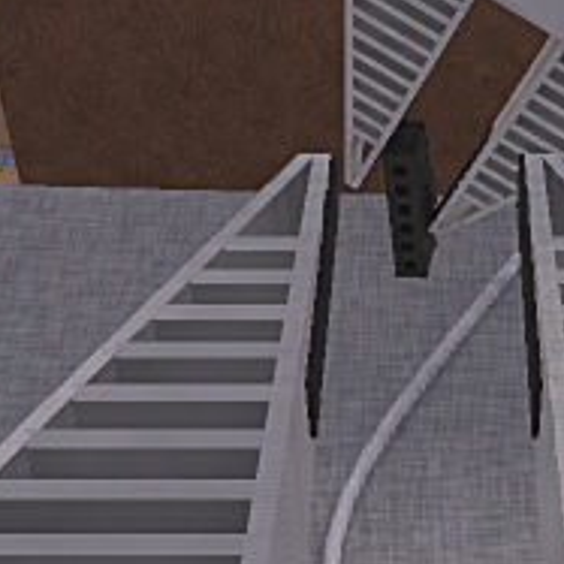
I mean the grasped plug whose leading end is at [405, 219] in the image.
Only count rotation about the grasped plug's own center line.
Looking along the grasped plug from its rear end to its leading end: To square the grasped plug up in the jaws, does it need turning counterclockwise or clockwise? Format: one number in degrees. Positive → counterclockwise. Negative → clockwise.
31
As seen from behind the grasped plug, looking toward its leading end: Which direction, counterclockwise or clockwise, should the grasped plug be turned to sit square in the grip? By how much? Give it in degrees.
Counterclockwise, 31°
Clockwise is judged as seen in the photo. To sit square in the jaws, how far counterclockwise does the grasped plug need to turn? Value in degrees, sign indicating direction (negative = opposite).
-31
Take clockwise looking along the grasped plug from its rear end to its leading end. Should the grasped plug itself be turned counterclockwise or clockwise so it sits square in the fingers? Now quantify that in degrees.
Counterclockwise, 31°
